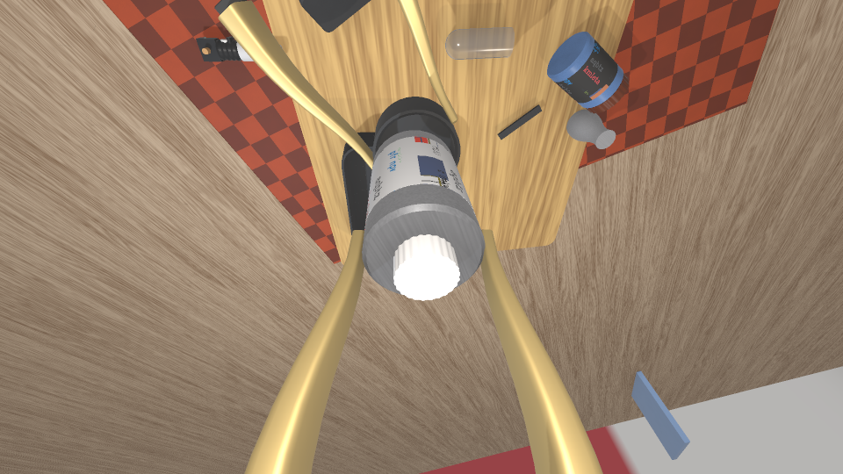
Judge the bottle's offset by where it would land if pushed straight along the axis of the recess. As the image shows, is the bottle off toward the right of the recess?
No

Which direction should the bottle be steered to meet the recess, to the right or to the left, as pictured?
It should be steered to the right.

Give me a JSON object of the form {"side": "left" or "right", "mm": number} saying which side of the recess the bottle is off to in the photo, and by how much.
{"side": "left", "mm": 3}

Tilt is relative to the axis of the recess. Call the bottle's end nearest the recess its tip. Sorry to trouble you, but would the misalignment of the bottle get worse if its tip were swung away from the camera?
Yes

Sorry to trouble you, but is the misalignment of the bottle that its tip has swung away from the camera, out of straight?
Yes

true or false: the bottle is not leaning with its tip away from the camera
false
